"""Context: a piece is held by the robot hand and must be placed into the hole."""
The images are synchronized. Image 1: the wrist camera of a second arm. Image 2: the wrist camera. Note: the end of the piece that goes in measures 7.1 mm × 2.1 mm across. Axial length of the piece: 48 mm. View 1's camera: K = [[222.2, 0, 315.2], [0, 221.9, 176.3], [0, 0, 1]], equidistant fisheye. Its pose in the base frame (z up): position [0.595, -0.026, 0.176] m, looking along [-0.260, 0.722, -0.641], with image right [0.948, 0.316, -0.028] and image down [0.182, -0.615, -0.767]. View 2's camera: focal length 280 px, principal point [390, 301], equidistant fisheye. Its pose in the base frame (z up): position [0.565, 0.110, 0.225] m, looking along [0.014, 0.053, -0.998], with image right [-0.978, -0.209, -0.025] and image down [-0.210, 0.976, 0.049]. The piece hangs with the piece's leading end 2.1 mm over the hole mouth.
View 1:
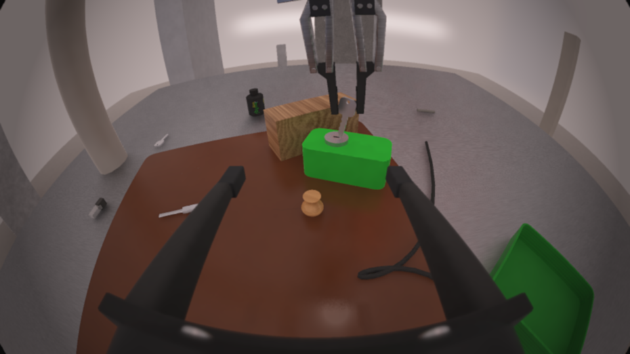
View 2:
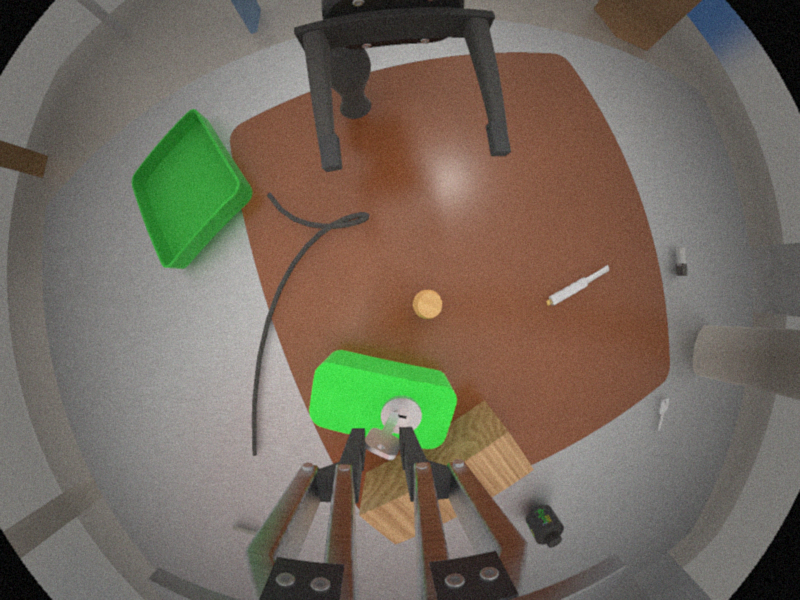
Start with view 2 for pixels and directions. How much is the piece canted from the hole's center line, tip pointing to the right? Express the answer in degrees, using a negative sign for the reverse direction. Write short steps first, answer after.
Tip at [396, 413]
30 mm back along its center line: [385, 436]
If it were straight, that would be at [395, 435]
The difference has a component of 10.0 px to the left
At about 1.71 px/mm, that's 10.0 / 1.71 = 5.8 mm
Its rear end leans asin(5.8 / 30) = 11° that way, so its tip points to the right
Final answer: 11

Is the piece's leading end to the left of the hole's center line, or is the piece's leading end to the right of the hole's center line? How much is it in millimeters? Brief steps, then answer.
Tip at [396, 413], hole at [401, 416]
Gap along the axis ≈ 2.1 mm
Pushed straight in, it lands at [396, 412]
Its miss has a component of 5.1 px to the left
Scale that way ≈ 1.45 px/mm
Offset = 5.1 / 1.45 = 3.5 mm
Final answer: 3.5 mm left

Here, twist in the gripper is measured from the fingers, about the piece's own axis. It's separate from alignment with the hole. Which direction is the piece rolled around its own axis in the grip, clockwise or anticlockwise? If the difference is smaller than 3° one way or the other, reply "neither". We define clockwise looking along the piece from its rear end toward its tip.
Clockwise

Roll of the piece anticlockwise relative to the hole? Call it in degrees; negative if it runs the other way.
-11

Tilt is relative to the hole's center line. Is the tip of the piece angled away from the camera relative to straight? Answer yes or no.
no
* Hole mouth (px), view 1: [336, 137]
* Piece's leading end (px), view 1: [339, 136]
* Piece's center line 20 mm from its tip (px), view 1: [343, 121]
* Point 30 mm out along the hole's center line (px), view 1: [337, 113]
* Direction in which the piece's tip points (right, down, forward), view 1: [-0.17, 0.77, 0.62]
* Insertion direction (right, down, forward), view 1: [0.03, 0.77, 0.64]
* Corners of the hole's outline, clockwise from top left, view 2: [396, 414], [406, 415], [406, 419], [395, 417]
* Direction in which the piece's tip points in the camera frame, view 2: [0.22, -0.08, 0.97]
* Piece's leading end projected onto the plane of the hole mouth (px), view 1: [339, 138]

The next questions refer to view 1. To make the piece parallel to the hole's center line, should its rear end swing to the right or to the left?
Left

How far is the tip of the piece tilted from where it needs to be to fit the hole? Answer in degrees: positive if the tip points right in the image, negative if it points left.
-11°

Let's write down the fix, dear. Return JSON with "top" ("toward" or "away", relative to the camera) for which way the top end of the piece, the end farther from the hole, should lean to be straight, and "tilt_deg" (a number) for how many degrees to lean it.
{"top": "toward", "tilt_deg": 2}

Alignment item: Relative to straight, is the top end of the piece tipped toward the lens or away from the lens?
The top end is tipped 2° away from the lens.
